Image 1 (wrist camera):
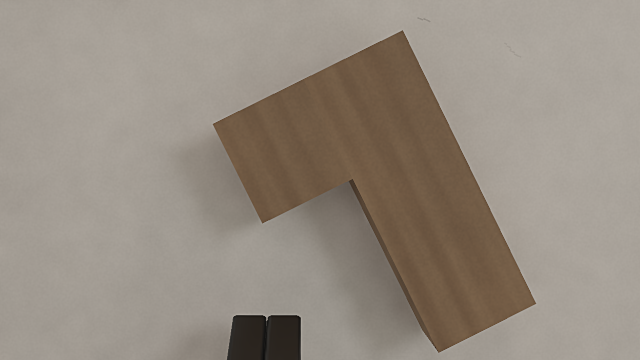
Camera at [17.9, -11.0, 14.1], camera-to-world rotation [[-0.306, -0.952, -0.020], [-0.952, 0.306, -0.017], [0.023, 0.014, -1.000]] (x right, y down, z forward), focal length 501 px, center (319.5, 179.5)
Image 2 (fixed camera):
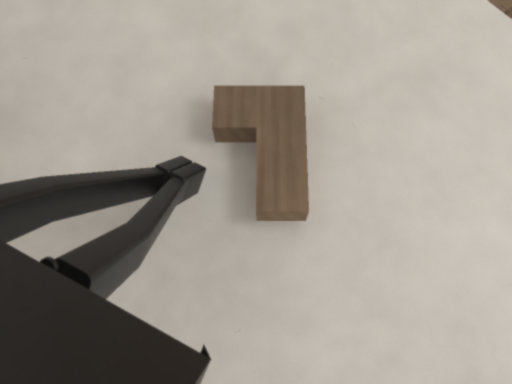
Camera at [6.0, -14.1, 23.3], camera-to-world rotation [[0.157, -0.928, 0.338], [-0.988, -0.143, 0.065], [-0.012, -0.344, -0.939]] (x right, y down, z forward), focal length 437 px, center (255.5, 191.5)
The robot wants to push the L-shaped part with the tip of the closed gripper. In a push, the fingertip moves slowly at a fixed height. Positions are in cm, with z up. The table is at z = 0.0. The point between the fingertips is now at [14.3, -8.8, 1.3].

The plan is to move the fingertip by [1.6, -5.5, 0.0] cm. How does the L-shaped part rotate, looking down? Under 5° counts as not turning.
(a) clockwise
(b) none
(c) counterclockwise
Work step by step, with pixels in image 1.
The push goes from [268, 333] to [450, 208].
In image 1, it goes mostly right.
The center of mass is at [381, 181].
The push's line passes below the center of mass.
Pushing right, below the center of mass, turns it counterclockwise.
Answer: c
